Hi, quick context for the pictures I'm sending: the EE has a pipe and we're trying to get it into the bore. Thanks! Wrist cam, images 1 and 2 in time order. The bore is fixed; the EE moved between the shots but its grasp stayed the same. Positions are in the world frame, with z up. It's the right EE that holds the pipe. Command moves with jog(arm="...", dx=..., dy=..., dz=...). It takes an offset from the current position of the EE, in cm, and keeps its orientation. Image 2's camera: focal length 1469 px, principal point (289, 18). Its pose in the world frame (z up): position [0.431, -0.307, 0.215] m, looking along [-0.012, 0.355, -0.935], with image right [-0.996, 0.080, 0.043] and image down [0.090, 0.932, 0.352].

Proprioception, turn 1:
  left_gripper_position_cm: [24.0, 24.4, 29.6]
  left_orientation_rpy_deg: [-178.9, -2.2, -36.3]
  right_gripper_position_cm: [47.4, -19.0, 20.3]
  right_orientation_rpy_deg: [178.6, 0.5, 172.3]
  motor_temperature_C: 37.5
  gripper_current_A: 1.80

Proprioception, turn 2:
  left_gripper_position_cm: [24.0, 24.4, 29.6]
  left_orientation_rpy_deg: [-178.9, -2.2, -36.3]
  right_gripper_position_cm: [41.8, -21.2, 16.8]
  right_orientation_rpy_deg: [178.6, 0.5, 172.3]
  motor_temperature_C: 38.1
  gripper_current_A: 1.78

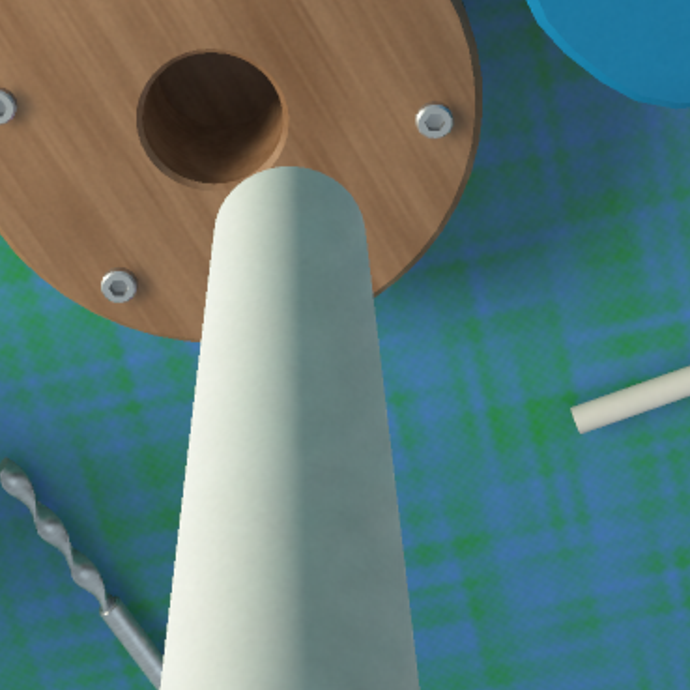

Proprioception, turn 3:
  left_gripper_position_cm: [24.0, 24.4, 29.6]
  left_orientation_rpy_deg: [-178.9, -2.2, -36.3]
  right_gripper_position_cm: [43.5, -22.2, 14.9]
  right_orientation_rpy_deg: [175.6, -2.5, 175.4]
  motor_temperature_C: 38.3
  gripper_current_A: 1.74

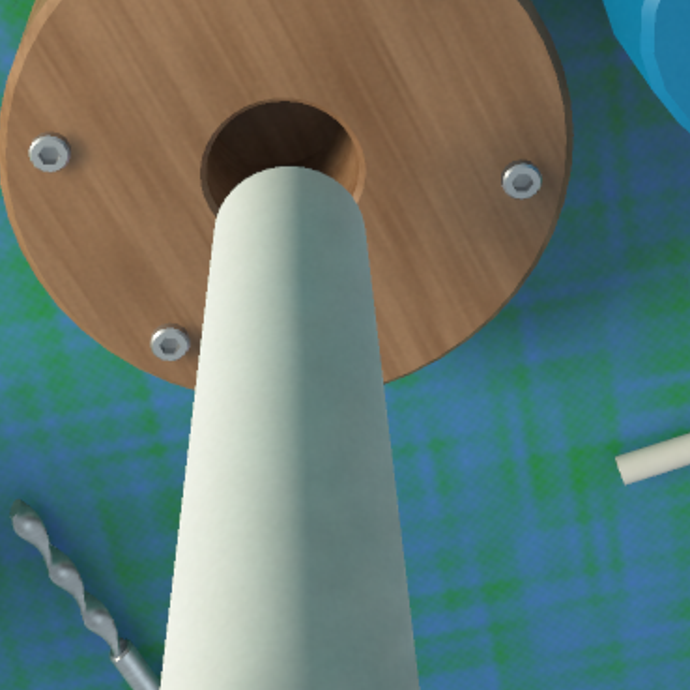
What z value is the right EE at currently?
14.9

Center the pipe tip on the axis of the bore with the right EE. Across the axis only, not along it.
jog(arm="right", dx=0.0, dy=0.2, dz=0.0)

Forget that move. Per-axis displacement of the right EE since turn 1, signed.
[-3.9, -3.2, -5.4]
